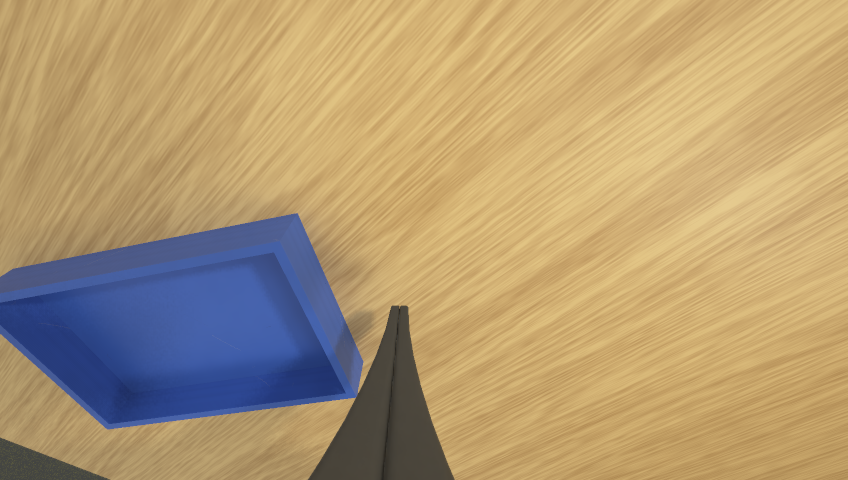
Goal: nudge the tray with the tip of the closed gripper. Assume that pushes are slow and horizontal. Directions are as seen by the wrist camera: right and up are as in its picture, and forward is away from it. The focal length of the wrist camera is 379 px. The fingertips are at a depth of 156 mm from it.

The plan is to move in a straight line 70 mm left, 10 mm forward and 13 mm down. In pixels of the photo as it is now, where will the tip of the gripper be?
[241, 340]

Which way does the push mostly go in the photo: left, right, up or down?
left

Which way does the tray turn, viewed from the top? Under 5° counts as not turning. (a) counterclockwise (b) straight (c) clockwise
b

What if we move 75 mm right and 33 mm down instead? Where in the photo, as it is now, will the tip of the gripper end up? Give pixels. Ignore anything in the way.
[581, 392]

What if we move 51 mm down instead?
[400, 438]
